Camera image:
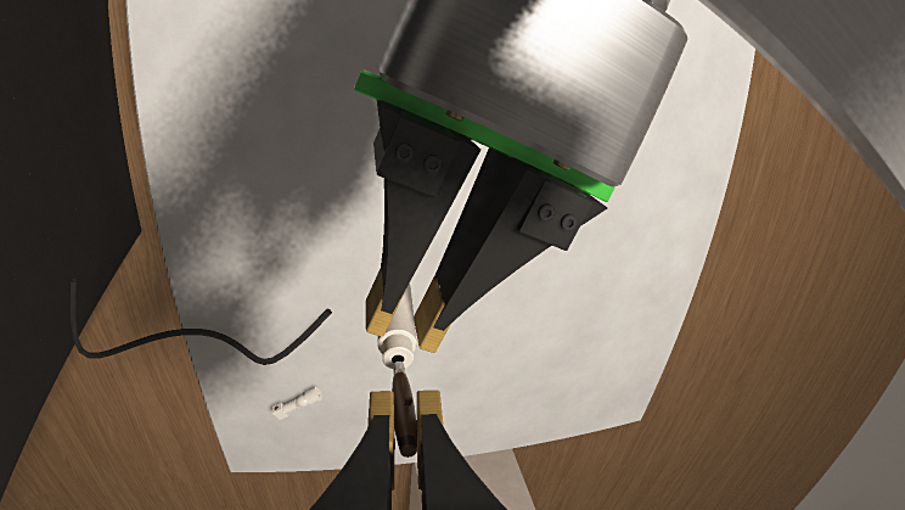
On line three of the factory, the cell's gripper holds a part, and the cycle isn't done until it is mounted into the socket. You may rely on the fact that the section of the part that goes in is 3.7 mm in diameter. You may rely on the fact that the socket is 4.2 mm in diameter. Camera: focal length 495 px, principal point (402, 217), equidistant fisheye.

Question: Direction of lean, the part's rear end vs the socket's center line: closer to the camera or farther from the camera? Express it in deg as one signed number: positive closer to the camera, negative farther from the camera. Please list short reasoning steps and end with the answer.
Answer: If it were straight, the part would be seen about 43° from end-on
It's seen about 39° from end-on
Its rear end leans 43 - 39 = 4° closer to the camera, so its leading end points farther from the camera
So: 4
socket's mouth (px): (398, 359)
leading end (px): (398, 365)
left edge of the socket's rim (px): (391, 359)
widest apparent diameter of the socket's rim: 13 px
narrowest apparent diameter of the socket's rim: 9 px
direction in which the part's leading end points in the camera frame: [-0.07, -0.37, 0.93]
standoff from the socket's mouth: 3.0 mm
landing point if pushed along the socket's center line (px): (398, 359)
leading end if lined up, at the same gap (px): (398, 365)
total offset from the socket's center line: 0.1 mm
